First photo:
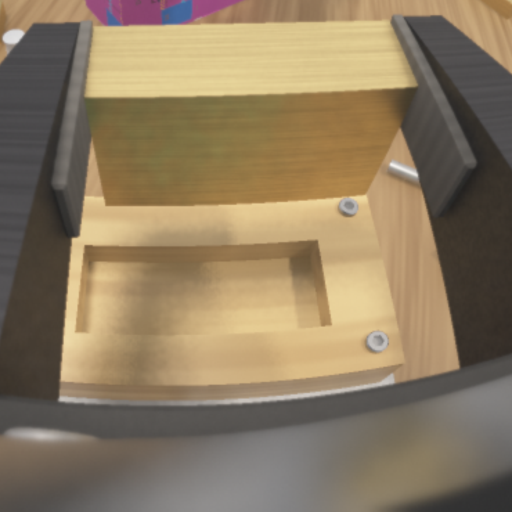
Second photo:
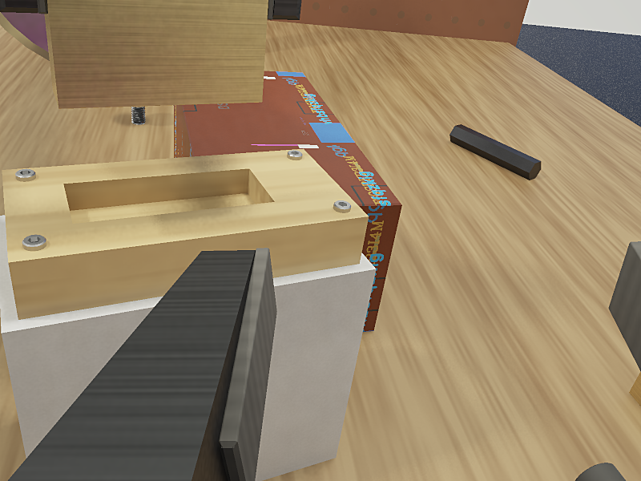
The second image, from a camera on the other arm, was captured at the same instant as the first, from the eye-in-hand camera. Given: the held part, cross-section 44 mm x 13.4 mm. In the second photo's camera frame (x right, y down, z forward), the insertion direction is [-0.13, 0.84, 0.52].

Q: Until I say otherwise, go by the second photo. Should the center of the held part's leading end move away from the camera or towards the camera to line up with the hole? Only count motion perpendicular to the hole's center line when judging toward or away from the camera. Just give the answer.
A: away

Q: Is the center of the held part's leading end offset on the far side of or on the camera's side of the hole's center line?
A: camera's side

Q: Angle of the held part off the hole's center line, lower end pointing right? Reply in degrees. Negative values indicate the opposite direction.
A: 1

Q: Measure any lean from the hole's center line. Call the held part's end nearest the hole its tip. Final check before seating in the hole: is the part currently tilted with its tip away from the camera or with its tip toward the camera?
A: It is tilted with its tip 3° toward the camera.
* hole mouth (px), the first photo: (203, 288)
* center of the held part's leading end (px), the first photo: (236, 170)
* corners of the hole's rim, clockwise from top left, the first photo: (84, 244), (317, 239), (332, 325), (74, 332)
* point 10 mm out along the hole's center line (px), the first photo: (206, 268)
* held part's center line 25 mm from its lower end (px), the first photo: (251, 71)
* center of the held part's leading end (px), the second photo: (160, 96)
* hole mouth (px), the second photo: (171, 193)
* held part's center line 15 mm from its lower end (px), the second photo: (159, 27)
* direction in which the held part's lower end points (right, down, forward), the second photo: [-0.11, 0.87, 0.48]
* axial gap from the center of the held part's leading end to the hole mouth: 30.1 mm
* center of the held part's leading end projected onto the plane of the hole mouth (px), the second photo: (162, 211)
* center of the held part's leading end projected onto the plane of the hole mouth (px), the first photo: (222, 250)

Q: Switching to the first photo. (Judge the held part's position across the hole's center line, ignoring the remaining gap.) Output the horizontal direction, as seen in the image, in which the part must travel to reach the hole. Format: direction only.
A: left

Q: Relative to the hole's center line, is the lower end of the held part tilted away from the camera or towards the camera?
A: away

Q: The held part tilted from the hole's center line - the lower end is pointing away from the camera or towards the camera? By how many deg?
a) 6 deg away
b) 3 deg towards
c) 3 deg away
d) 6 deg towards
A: c
